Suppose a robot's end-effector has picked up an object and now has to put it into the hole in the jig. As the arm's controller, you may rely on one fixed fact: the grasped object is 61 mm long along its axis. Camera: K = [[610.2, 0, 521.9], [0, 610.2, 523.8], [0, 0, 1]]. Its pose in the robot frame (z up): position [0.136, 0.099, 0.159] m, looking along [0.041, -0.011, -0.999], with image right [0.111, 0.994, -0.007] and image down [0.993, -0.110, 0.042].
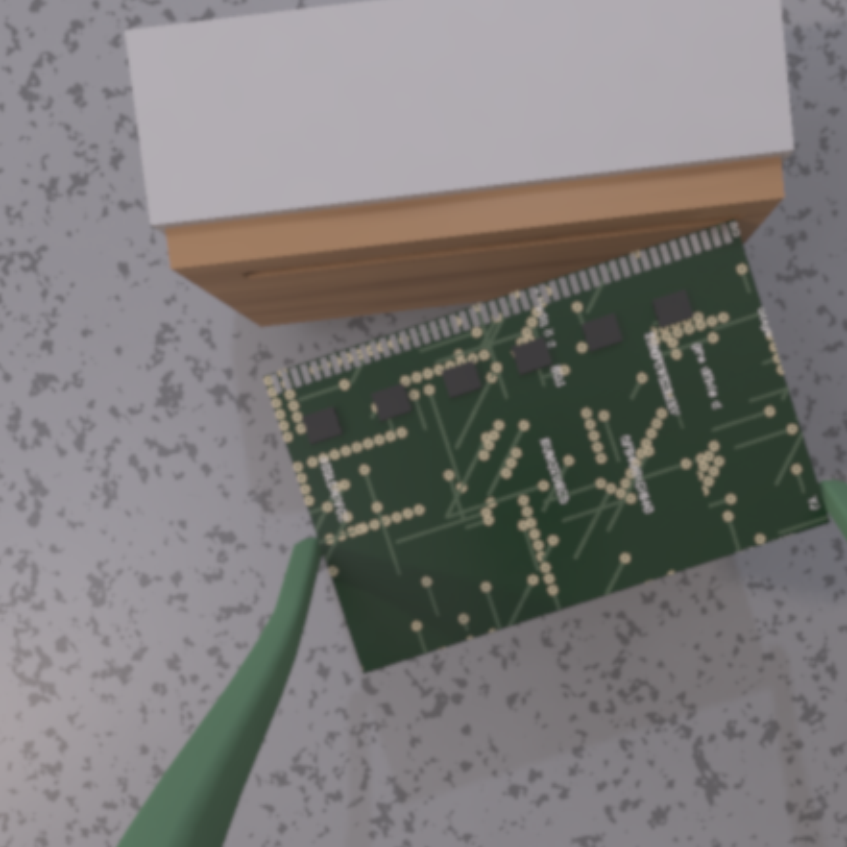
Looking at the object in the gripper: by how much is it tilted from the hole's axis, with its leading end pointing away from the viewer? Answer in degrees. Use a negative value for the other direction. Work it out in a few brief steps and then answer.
If it were straight, the object would be seen about 72° from end-on
It's seen about 71° from end-on
Its back end leans 72 - 71 = 1° toward the viewer, so its leading end points away from the viewer
So: 1
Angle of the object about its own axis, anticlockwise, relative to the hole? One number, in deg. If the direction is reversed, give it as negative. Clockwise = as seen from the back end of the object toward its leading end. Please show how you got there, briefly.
Across its leading end, its midline runs from (276, 372) to (721, 223)
Matched to the hole, that would run from (276, 372) to (721, 223)
So it's rolled about 0°
So: 0
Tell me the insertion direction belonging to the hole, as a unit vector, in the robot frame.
[-1.00, 0.00, 0.00]
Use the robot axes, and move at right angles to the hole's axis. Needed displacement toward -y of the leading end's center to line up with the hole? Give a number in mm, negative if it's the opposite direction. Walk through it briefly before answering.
Move to the right ≈ 0.0 mm, along [0.00, 1.00, -0.01]
Move away from the viewer ≈ 0.0 mm, along [0.00, -0.01, -1.00]
y: 0.0 × 1.0 + 0.0 × -0.01 = 0.0 mm
So: 0.0
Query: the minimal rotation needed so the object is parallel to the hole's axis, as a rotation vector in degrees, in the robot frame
[0, 1, -12]
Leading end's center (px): (497, 298)
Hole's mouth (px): (491, 247)
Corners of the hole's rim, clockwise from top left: (253, 272), (730, 217), (727, 222), (258, 276)
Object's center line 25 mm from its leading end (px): (537, 423)
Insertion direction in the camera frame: [-0.11, -0.99, -0.04]
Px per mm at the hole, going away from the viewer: 2.2
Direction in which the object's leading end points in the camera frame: [-0.31, -0.95, -0.02]
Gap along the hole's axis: 9.8 mm
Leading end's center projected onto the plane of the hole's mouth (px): (491, 247)
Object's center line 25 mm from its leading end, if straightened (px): (511, 429)
